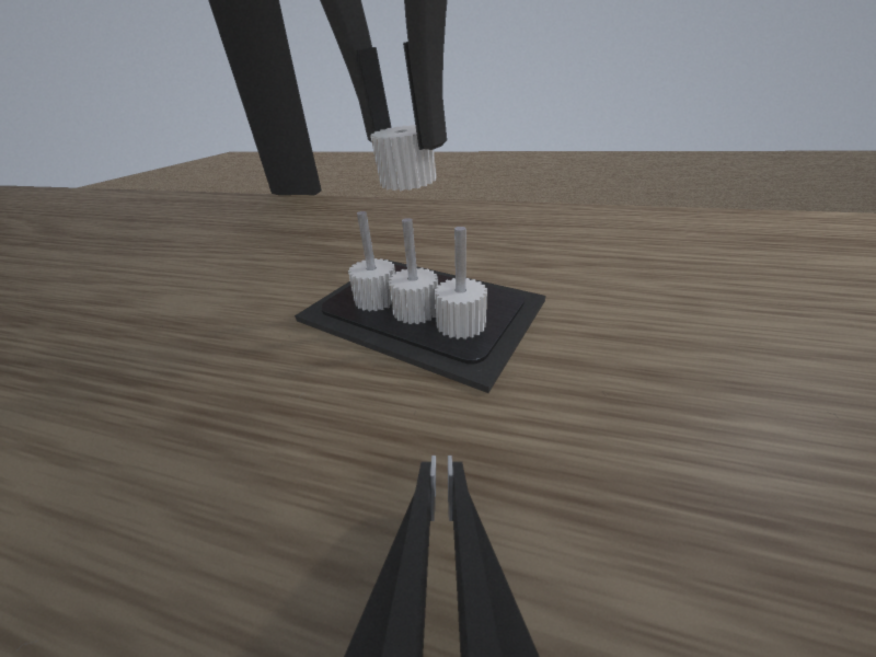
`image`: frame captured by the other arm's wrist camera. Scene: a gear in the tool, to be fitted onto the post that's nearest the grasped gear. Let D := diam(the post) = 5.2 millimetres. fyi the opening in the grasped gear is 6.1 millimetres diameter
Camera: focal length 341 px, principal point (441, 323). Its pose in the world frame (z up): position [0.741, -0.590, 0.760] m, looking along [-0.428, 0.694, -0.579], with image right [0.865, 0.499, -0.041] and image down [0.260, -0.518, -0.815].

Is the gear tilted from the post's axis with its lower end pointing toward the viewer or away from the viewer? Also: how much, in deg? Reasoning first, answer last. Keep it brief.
If it were straight, the gear would be seen about 78° from end-on
It's seen about 74° from end-on
Its top leans 78 - 74 = 4° toward the viewer, so its lower end points away from the viewer
=> 4 degrees away

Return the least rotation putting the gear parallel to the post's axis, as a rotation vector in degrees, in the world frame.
[-5, 1, 0]

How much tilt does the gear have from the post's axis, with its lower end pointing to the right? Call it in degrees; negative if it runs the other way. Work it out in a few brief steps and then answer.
Lower end at (408, 181)
20 mm back along its center line: (401, 135)
If it were straight, that would be at (404, 134)
The difference has a component of 2.8 px to the left
At about 2.21 px/mm, that's 2.8 / 2.21 = 1.3 mm
Its top leans asin(1.3 / 20) = 4° that way, so its lower end points to the right
=> 4

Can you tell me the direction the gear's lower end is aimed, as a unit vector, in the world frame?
[0.01, 0.09, -1.00]

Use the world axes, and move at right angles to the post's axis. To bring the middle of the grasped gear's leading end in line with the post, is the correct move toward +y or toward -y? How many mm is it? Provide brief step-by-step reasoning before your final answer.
Move to the right ≈ -2.6 mm, along [0.81, 0.59, 0.00]
Move away from the viewer ≈ -6.0 mm, along [-0.59, 0.81, 0.00]
y: -2.6 × 0.59 + -6.0 × 0.81 = -6.4 mm
=> 6.4 mm -y

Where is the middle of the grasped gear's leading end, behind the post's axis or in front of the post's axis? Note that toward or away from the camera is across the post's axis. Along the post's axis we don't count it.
Behind

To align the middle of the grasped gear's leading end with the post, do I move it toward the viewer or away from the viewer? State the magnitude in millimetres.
6.0 mm toward

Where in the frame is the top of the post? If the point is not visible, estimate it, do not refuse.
(407, 220)

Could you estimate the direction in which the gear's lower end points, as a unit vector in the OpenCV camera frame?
[0.10, 0.77, 0.63]

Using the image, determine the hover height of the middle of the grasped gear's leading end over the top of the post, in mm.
17.1

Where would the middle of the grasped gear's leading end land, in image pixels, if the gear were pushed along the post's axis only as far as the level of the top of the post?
(411, 215)

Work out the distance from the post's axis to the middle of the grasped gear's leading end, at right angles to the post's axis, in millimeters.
6.5
